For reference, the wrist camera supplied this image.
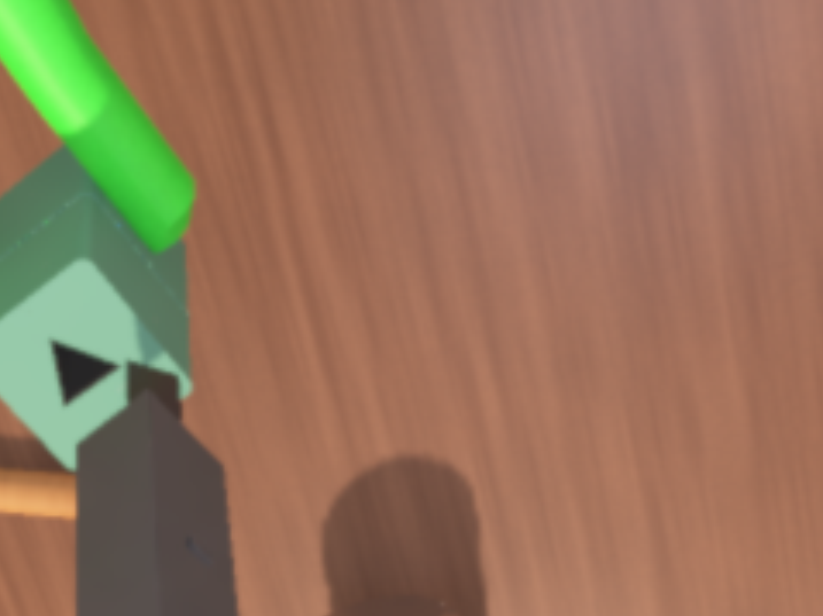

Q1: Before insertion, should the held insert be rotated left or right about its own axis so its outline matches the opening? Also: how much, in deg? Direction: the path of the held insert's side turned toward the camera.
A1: right, 3 degrees
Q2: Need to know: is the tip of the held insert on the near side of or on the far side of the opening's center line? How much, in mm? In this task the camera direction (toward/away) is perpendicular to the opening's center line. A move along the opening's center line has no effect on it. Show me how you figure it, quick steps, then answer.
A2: Leading end at (147, 380), opening at (78, 371)
Gap along the axis ≈ 3.3 mm
Pushed straight in, it lands at (146, 360)
Its miss has a component of 14.0 px to the near side
Scale that way ≈ 9.72 px/mm
Offset = 14.0 / 9.72 = 1.4 mm
=> near side, 1.4 mm
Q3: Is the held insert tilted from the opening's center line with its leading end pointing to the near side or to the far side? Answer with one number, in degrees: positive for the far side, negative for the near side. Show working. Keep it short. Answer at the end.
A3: Leading end at (147, 380)
30 mm back along its center line: (158, 601)
If it were straight, that would be at (147, 588)
The difference has a component of 13.1 px to the far side
At about 9.91 px/mm, that's 13.1 / 9.91 = 1.3 mm
Its rear end leans asin(1.3 / 30) = 2° that way, so its leading end points to the near side
=> -2
